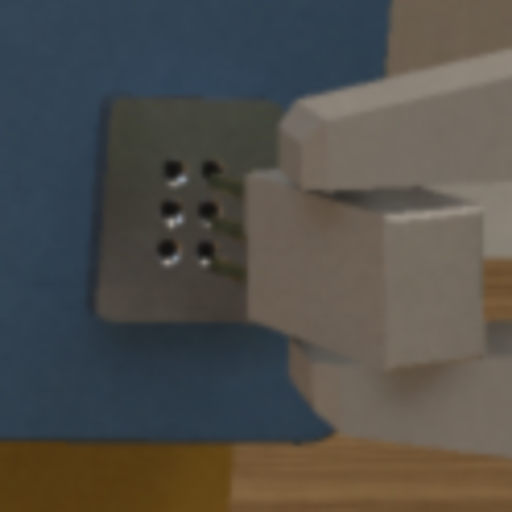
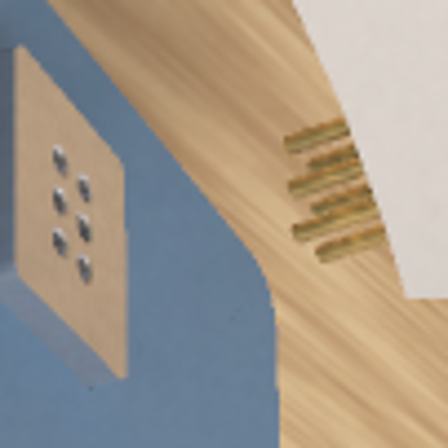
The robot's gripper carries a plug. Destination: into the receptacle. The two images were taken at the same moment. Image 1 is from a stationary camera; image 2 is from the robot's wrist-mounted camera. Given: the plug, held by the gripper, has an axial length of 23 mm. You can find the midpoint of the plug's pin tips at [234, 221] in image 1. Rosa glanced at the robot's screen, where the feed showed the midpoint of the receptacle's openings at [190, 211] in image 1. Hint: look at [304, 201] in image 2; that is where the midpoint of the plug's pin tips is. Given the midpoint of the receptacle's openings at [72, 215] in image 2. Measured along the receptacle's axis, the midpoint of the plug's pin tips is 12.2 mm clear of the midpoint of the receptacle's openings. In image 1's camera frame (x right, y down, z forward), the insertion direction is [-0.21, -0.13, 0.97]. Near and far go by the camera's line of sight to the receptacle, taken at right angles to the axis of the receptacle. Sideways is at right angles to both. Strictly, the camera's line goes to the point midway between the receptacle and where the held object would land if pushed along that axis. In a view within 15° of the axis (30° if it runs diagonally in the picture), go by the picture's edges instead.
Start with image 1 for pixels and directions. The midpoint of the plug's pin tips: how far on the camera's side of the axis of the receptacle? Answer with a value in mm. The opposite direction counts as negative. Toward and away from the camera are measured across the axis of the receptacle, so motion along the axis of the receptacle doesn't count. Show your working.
Image 1: tip at [234, 221], receptacle at [190, 211]
Image 2: tip at [304, 201], receptacle at [72, 215]
Let g be the gap along the axis, d the offset away from image 1's camera, and s the offset downward in image 1
s ≈ -0.5 mm
In image 1 it looks 2.6 mm out along the axis: 0.4 g + 0.92 d = 2.6
In image 2 it looks 11.5 mm out along the axis: 0.92 g - 0.21 d + 0.34 s = 11.5
Solving: g = 12.1 mm, d = -2.4 mm
Answer: 2.4
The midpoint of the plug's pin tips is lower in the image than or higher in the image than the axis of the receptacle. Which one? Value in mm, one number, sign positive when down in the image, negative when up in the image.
-0.5
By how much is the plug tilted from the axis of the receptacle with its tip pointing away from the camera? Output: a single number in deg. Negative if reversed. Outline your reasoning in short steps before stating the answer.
Tip at [234, 221]
20 mm back along its center line: [407, 279]
If it were straight, that would be at [375, 278]
The difference has a component of 30.3 px away from the camera
At about 16.63 px/mm, that's 30.3 / 16.63 = 1.8 mm
Its back end leans asin(1.8 / 20) = 5° that way, so its tip points towards the camera
Answer: -5
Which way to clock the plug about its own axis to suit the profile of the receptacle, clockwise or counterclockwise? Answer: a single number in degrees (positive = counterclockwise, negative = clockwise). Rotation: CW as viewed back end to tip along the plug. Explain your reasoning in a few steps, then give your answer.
Across its tip, its midline runs from [233, 173] to [235, 268]
Matched to the receptacle, that would run from [238, 173] to [230, 268]
So it's rolled about 6° counterclockwise
Answer: -6
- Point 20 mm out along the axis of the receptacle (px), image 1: [320, 264]
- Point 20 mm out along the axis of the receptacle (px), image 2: [428, 115]
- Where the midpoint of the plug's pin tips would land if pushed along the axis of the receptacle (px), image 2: [93, 258]
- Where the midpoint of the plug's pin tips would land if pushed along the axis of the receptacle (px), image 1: [158, 190]
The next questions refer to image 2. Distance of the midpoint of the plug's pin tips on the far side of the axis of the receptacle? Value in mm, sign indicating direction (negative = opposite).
0.9
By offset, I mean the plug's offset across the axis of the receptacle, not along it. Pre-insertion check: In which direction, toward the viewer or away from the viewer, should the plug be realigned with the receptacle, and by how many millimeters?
Toward the viewer, 0.9 mm
